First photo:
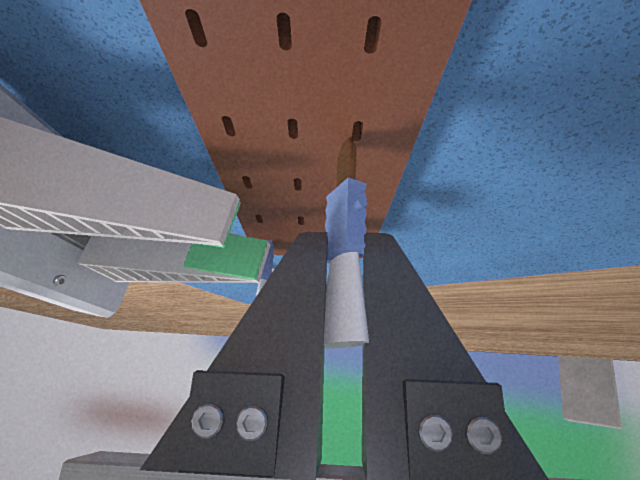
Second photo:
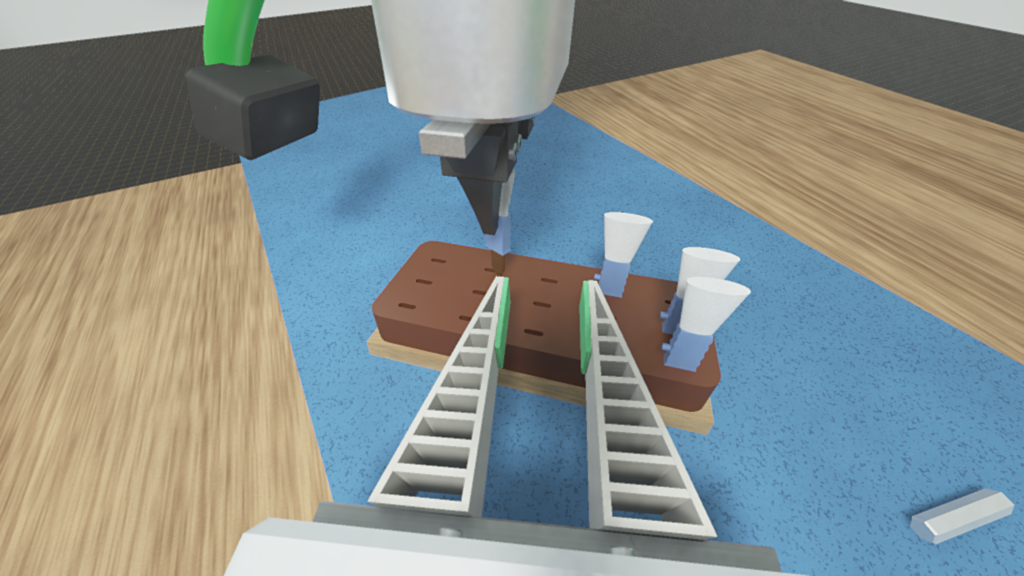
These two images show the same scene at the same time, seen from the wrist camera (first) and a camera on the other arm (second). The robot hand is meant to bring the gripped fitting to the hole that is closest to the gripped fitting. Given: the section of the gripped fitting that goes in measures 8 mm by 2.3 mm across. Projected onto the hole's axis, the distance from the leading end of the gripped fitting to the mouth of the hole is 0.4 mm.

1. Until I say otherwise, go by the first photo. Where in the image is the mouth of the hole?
(357, 131)
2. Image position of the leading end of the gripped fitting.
(347, 141)
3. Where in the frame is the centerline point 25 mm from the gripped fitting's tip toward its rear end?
(344, 222)
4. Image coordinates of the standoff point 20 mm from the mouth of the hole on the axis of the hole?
(357, 196)
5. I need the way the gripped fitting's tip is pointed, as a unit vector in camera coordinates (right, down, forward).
[0.05, -0.92, 0.38]
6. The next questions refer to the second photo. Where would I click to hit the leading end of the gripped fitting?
(498, 274)
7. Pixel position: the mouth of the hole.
(492, 270)
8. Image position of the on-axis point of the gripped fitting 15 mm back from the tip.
(497, 249)
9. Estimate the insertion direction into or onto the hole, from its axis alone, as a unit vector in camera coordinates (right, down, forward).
[-0.01, 0.75, 0.66]
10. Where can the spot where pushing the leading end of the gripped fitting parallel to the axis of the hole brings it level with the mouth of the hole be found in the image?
(498, 274)
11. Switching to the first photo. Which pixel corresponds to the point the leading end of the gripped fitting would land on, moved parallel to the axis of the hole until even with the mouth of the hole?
(347, 140)
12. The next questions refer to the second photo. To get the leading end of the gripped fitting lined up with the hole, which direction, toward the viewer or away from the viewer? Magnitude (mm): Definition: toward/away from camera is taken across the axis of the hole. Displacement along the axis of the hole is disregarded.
3.5 mm away
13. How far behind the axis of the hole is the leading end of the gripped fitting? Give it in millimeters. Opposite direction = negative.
-3.5
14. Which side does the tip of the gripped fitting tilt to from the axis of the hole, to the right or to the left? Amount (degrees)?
0 deg
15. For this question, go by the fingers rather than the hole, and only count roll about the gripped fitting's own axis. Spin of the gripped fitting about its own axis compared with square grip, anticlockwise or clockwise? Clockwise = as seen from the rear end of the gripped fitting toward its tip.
Clockwise
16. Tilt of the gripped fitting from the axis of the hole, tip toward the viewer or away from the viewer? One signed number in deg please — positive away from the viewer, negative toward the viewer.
1
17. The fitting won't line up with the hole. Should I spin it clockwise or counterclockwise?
Spin it 27° counterclockwise.
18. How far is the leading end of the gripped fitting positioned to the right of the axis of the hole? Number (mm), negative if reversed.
2.9
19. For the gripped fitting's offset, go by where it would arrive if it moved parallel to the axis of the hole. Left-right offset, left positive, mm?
-2.9 mm
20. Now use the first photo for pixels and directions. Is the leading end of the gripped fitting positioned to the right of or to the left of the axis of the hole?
Left
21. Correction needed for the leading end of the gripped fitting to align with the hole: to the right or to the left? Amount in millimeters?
2.8 mm right
